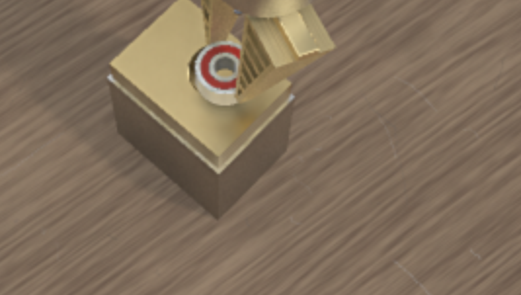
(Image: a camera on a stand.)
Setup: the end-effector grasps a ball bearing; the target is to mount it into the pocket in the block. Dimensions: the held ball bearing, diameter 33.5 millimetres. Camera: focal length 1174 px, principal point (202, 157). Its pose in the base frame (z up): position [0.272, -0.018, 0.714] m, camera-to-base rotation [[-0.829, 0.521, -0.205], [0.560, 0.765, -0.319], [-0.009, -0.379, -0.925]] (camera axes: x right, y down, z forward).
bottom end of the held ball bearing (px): (224, 79)
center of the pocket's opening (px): (217, 70)
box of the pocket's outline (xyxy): [188, 45, 246, 96]
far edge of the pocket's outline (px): (217, 44)
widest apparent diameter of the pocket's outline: 58 px
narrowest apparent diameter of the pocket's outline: 52 px
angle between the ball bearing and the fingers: 10°
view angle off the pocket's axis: 26°
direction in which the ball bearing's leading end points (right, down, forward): [0.01, 0.38, 0.93]
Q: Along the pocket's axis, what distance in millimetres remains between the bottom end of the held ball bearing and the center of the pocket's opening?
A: Can't tell exactly at this size: roughly 0 to 20 mm. A closer look would settle it.
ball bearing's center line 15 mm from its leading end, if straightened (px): (225, 67)
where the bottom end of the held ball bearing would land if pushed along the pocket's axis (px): (224, 81)
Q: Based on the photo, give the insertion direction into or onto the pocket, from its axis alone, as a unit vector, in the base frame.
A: [0.00, 0.00, -1.00]
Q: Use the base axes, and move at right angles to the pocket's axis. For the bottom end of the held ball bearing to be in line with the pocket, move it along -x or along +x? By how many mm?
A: -x, 0.3 mm
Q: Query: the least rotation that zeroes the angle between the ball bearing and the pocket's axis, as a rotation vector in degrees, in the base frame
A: [0, 0, 0]
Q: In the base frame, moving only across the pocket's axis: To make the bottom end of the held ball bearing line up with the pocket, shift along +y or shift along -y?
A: -y
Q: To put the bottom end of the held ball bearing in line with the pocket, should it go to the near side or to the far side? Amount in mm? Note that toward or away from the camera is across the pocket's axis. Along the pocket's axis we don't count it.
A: far side, 6.8 mm
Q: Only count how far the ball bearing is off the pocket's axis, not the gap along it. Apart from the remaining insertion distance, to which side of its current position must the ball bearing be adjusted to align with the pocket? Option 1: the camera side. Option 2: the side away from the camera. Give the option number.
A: 2
